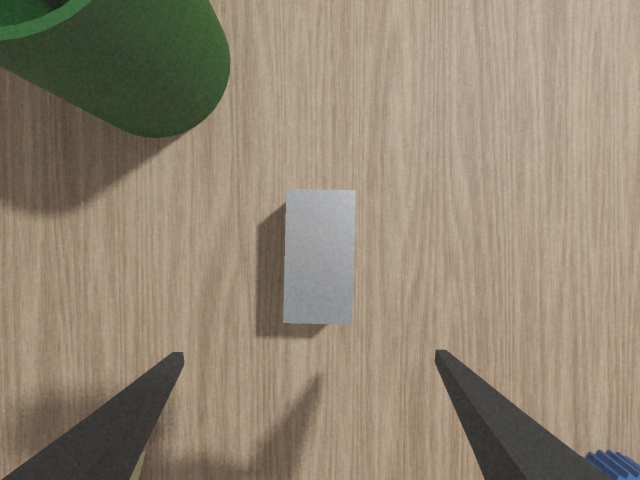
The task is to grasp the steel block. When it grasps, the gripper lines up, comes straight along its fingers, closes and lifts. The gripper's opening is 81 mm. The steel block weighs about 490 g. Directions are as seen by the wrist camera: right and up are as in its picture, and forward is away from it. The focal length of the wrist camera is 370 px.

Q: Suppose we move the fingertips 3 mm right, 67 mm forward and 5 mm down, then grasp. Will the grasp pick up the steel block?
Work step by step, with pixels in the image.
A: Open fingertips: (238, 325) and (399, 323)
Their height above the table: 11 mm
Way in: clear.
Between the pads: nothing. They close 4 mm to the side of it.
Answer: No.

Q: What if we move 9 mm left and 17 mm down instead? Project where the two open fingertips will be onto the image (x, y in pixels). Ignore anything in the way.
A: (155, 409) and (406, 407)

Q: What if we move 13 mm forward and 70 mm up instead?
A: (197, 150) and (423, 149)
